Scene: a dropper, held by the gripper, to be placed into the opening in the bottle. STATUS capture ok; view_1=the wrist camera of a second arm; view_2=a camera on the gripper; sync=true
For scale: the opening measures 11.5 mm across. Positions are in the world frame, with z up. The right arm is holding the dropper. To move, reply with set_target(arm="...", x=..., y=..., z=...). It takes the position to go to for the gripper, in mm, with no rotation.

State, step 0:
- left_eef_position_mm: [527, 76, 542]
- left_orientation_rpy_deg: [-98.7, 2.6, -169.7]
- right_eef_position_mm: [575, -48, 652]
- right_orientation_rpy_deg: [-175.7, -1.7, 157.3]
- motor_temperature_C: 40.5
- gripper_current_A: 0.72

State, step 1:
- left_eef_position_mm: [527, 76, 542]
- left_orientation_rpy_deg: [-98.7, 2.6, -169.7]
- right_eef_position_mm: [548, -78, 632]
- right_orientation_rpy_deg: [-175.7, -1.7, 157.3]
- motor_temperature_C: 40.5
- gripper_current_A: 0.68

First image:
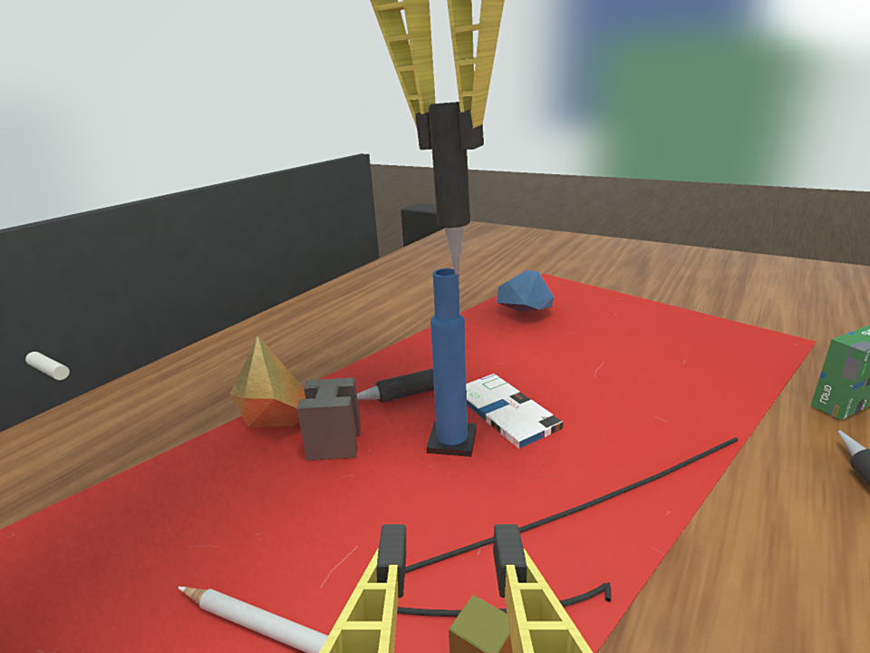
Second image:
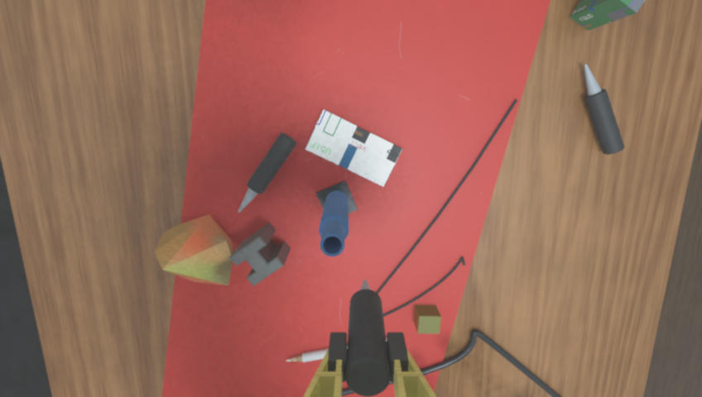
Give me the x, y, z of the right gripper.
[548, -78, 632]
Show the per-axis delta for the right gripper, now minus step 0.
[-27, -30, -20]
